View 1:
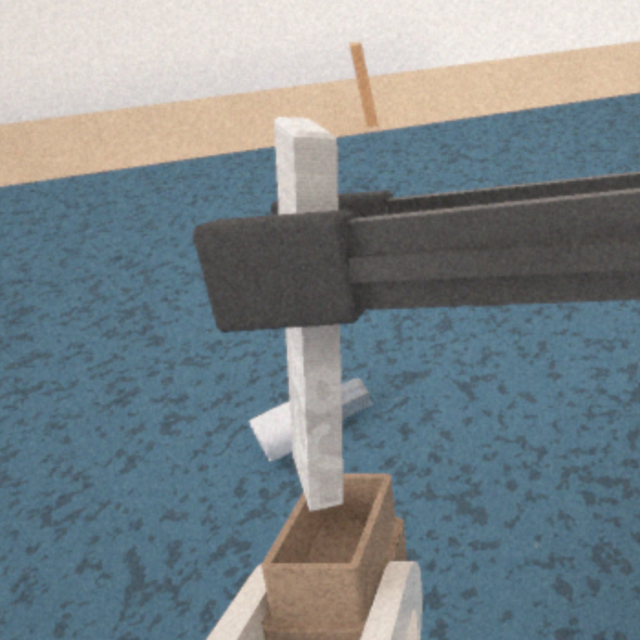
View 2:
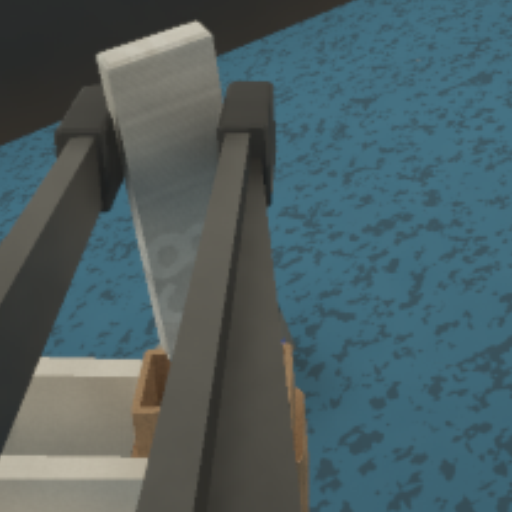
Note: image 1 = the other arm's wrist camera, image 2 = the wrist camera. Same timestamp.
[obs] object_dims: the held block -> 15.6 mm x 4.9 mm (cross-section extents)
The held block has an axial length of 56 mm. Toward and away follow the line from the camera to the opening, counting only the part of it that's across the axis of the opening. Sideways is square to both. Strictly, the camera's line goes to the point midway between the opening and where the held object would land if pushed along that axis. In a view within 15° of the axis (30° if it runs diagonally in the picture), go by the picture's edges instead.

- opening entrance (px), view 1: (333,516)
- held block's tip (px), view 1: (316,481)
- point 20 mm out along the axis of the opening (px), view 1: (318,410)
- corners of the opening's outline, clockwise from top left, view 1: (318,477), (384,477), (350,563), (270,563)
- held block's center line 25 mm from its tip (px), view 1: (311,342)
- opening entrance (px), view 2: (214,376)
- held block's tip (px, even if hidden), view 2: (210,334)
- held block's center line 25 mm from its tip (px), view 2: (187,213)
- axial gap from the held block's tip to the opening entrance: 7.0 mm
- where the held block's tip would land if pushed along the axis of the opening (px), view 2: (214,369)
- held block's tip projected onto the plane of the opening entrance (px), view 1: (322,516)
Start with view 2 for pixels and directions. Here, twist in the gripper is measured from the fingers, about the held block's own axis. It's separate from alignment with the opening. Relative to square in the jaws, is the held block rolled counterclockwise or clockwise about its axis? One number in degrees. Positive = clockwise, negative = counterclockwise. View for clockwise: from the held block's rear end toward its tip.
-29
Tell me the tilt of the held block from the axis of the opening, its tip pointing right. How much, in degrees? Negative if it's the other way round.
3
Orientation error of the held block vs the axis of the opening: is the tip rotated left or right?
right
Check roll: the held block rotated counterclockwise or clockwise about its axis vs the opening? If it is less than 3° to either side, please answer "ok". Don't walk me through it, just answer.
counterclockwise
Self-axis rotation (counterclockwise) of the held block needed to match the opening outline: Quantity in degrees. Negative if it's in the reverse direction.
-28
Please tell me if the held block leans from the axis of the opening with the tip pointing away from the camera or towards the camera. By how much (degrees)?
6° away
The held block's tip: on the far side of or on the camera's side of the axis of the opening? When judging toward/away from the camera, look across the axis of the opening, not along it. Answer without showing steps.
far side
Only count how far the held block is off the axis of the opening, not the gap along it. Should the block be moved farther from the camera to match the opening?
No
